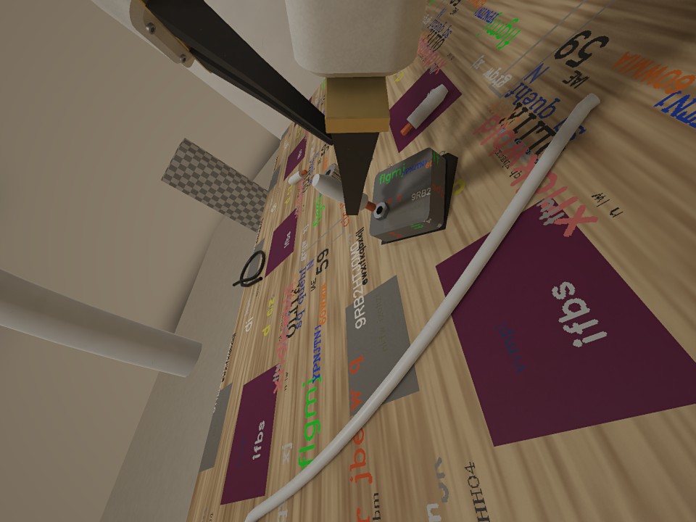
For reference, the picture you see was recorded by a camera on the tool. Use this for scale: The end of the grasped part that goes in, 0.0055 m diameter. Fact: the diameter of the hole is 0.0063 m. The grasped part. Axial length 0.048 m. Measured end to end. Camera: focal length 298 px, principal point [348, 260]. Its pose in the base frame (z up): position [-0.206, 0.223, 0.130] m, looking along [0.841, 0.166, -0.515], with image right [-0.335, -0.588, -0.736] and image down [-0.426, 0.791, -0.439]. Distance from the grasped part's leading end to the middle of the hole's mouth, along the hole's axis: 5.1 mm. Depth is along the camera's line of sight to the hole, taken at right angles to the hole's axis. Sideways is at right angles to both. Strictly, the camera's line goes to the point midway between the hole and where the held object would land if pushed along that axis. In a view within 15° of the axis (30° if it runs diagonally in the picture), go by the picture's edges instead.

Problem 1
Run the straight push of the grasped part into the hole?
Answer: Yes. It's lined up and straight, so slide it straight in.

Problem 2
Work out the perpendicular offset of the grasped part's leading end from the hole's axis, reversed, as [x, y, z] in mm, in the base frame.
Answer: [0.1, -0.3, 0.1]

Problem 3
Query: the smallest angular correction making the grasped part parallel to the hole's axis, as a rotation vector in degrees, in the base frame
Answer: [0, 0, 0]

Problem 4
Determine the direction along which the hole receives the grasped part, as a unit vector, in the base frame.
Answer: [0.12, -0.17, -0.98]
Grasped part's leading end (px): [374, 208]
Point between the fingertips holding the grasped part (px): [351, 203]
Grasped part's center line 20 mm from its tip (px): [351, 197]
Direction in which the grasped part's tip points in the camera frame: [0.78, 0.25, 0.58]
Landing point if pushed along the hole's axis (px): [379, 210]
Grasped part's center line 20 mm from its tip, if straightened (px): [351, 197]
